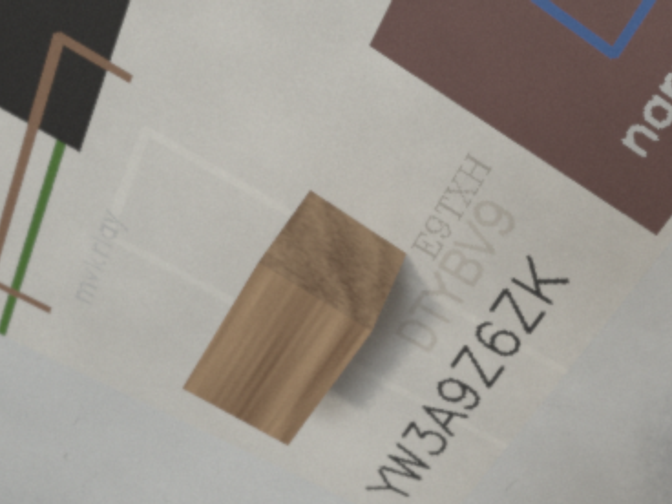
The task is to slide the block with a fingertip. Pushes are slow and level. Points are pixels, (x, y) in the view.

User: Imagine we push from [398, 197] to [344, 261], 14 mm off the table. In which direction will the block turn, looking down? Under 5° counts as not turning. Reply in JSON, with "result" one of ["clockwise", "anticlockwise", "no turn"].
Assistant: {"result": "no turn"}
